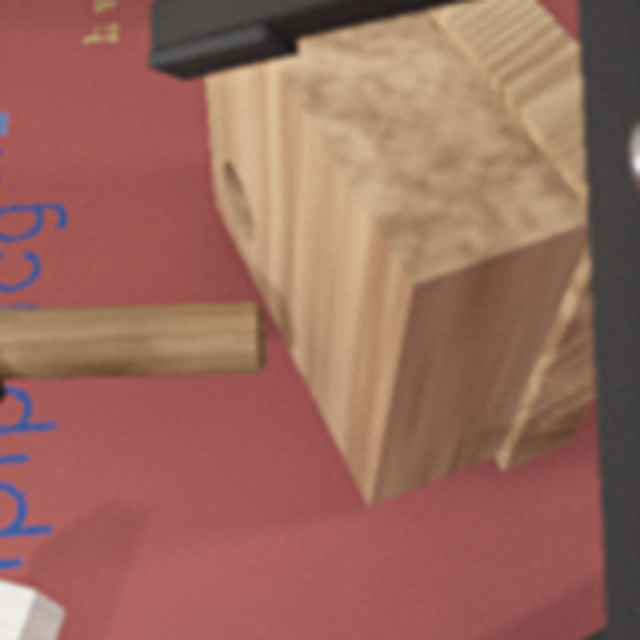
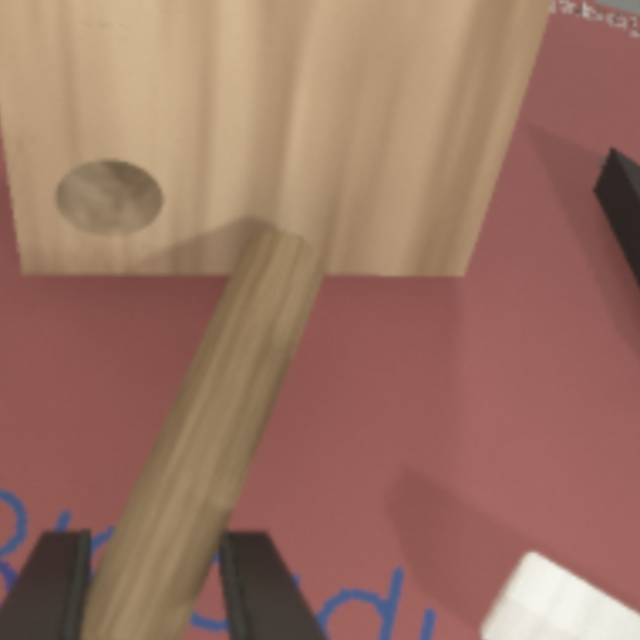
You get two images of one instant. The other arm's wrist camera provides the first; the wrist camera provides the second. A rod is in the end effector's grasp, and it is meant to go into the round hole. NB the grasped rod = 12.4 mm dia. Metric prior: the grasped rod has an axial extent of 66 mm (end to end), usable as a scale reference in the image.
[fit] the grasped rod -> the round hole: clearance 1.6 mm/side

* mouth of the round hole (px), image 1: [238, 201]
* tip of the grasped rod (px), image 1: [265, 337]
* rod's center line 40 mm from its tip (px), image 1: [35, 343]
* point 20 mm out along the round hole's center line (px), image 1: [136, 235]
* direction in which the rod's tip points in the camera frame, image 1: [1.00, -0.03, -0.03]
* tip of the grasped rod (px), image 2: [286, 254]
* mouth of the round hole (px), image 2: [109, 199]
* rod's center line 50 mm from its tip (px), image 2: [163, 547]
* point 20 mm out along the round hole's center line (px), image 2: [104, 305]
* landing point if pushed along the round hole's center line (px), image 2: [283, 227]
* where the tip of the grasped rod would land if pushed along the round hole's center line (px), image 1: [294, 326]
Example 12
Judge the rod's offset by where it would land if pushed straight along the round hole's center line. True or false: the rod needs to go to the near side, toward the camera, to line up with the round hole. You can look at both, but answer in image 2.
True
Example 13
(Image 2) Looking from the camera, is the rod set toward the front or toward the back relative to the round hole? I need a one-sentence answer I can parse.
It is set toward the back.
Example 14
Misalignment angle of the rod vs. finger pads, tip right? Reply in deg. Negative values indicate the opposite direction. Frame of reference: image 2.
21
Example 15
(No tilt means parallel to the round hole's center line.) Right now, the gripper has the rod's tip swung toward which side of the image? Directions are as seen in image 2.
Right
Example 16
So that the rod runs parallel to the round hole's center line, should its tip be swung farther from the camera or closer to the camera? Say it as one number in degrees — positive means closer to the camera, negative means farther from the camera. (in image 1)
-13
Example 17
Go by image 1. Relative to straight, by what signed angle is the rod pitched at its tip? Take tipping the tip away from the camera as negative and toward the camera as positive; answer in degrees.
+13°
